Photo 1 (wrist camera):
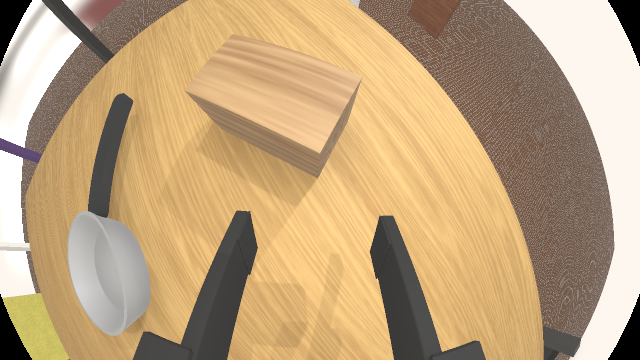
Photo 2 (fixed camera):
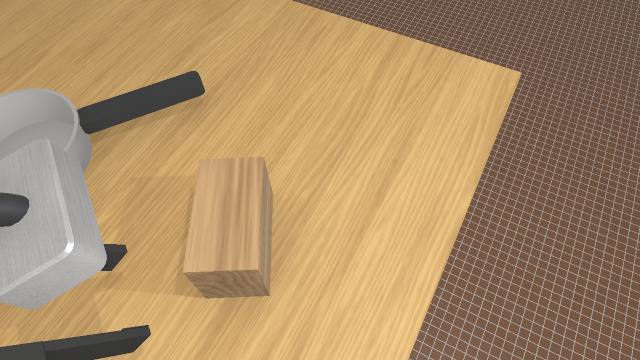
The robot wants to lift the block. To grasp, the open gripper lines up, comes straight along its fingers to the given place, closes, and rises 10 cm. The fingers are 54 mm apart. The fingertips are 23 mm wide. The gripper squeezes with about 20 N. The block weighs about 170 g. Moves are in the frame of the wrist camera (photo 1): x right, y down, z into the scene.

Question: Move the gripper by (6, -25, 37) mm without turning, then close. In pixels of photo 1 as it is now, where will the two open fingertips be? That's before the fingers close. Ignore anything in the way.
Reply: (281, 176) and (369, 179)

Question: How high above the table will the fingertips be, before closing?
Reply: 29 mm

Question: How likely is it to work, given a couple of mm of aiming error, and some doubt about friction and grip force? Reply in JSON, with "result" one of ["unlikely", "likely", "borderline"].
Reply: {"result": "unlikely"}
